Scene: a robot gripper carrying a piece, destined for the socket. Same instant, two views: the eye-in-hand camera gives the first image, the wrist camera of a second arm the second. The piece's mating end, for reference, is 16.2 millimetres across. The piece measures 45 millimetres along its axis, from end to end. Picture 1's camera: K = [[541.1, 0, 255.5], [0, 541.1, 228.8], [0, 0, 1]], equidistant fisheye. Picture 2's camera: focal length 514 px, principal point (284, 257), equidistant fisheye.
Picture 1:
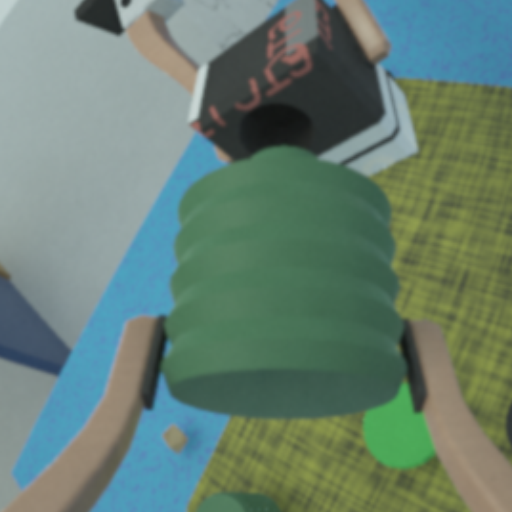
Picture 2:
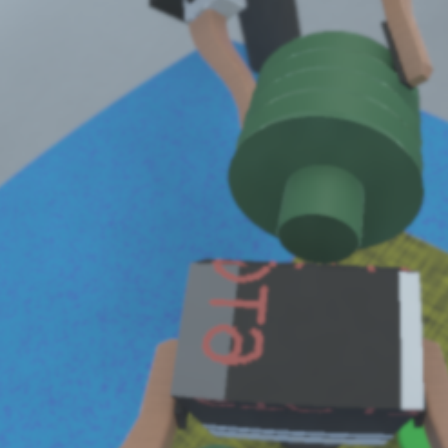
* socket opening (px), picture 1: (276, 133)
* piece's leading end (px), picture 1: (284, 170)
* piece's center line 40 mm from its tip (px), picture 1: (283, 368)
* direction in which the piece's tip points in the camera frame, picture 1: [0.03, -0.86, 0.51]
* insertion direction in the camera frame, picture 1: [0.04, -0.78, 0.62]
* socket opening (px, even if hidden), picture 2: (323, 293)
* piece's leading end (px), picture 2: (318, 240)
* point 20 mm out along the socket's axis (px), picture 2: (326, 199)
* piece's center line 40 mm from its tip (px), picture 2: (336, 107)
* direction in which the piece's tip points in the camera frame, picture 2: [-0.15, 0.81, -0.56]
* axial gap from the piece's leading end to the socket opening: 11.3 mm
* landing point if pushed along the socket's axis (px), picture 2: (315, 295)
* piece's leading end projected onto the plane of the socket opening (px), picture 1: (284, 133)
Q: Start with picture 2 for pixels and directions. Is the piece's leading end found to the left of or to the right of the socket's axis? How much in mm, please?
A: left, 1.4 mm
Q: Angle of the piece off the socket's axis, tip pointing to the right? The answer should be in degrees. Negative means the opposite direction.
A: -4.6
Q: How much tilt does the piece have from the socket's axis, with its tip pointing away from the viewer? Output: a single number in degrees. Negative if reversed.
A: -6.6
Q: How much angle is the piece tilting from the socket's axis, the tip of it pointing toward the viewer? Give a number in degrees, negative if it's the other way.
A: 6.6
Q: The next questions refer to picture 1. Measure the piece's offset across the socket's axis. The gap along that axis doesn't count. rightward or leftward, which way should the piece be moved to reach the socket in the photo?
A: leftward
